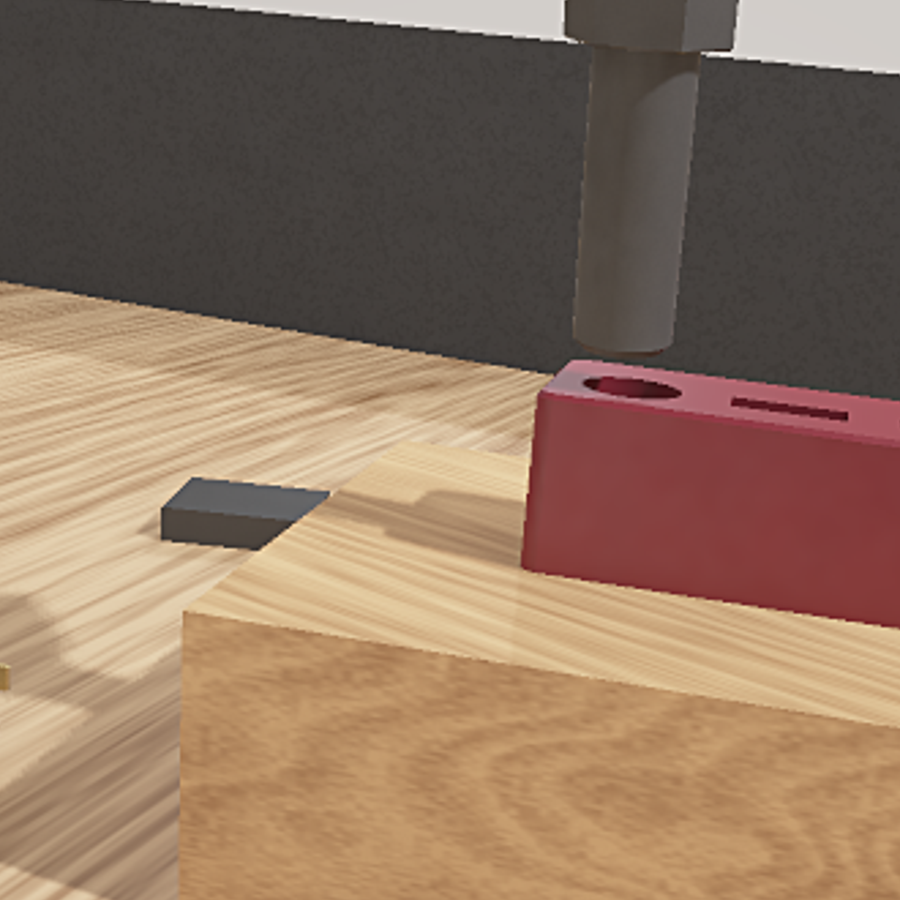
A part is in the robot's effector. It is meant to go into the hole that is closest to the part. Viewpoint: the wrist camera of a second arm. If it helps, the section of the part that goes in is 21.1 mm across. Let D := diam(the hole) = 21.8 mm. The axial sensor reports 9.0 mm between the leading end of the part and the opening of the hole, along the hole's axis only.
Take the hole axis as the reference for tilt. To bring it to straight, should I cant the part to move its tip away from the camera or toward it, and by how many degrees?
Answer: Tip toward the camera, 6°

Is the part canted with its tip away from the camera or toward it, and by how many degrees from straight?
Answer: Tip away from the camera, 6°

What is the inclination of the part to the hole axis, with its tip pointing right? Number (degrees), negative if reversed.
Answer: +2

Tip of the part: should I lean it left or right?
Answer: Left.

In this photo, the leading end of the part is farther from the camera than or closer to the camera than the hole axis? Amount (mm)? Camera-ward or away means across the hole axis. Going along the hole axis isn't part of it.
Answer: Hard to tell from this view: probably between 6.0 mm closer and 7.0 mm farther. I'd look again from closer, or from another side.
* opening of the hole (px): (631, 387)
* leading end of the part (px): (621, 347)
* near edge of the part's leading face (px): (620, 358)
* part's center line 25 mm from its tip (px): (631, 226)
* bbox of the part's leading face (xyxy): [581, 335, 661, 358]
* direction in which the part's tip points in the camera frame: [-0.06, 0.89, 0.44]
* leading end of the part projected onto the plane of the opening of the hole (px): (616, 389)
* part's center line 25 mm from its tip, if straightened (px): (635, 225)
